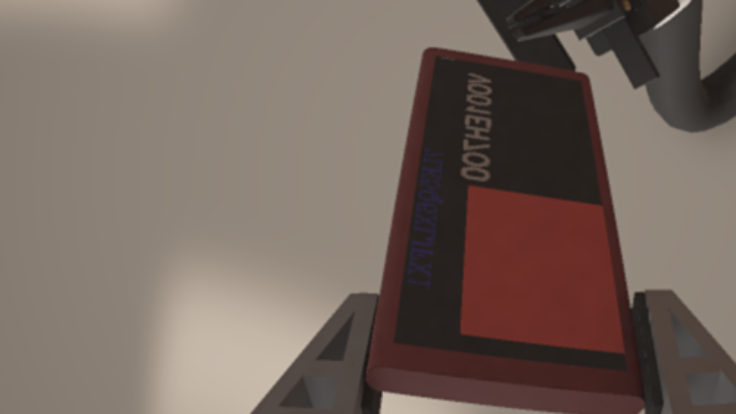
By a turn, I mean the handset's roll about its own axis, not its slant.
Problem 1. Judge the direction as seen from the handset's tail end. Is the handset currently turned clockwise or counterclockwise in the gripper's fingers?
clockwise
